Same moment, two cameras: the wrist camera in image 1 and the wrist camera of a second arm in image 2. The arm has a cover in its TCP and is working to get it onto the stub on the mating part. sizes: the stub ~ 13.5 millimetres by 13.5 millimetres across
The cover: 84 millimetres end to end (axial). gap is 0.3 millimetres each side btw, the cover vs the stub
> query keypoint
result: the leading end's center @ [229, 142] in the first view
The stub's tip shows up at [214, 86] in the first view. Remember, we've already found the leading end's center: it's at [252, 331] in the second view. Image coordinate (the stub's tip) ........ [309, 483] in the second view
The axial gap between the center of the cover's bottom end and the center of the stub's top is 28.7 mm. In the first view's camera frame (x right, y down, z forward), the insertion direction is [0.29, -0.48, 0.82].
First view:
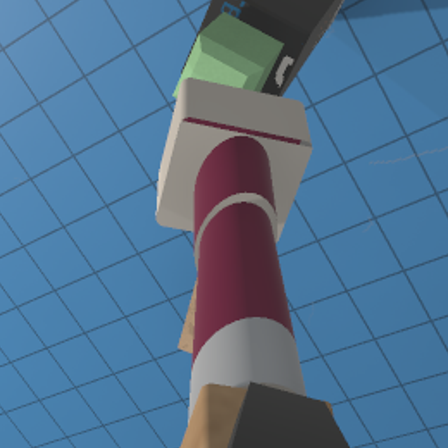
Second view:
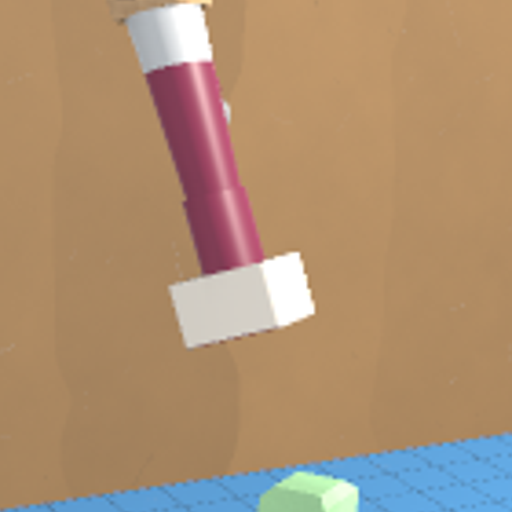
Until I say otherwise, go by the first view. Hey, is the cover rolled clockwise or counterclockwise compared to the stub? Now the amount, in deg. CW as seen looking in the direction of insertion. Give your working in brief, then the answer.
Across its leading end, its midline runs from [169, 129] to [287, 153]
Matched to the stub, that would run from [171, 122] to [284, 161]
So it's rolled about 9° counterclockwise
Final answer: 9° counterclockwise
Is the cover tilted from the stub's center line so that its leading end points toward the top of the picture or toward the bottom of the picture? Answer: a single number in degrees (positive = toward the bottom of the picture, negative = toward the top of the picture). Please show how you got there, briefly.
Leading end at [229, 142]
30 mm back along its center line: [237, 271]
If it were straight, that would be at [162, 233]
The difference has a component of 33.5 px toward the bottom of the picture
At about 7.12 px/mm, that's 33.5 / 7.12 = 4.7 mm
Its back end leans asin(4.7 / 30) = 9° that way, so its leading end points toward the top of the picture
Final answer: -9
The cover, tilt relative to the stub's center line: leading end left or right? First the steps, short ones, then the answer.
Leading end at [229, 142]
30 mm back along its center line: [237, 271]
If it were straight, that would be at [162, 233]
The difference has a component of 71.6 px right
At about 7.94 px/mm, that's 71.6 / 7.94 = 9.0 mm
Its back end leans asin(9.0 / 30) = 17° that way, so its leading end points left
Final answer: Left
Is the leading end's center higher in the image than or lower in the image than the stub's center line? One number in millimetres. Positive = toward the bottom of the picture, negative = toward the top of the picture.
-1.7
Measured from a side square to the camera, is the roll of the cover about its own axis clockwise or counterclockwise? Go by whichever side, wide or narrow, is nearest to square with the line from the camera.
Clockwise
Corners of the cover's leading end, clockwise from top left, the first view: [182, 74], [306, 101], [270, 201], [156, 180]
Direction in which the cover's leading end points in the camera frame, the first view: [-0.01, -0.64, 0.77]
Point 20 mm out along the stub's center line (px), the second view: [312, 378]
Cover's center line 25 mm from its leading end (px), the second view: [213, 192]
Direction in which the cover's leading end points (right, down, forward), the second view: [0.24, 0.95, 0.17]
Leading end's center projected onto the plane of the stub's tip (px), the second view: [249, 483]
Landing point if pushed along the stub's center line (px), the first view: [272, 82]
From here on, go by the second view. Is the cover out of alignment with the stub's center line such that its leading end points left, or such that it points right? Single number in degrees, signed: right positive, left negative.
17
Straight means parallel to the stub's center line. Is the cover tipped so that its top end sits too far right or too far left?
left
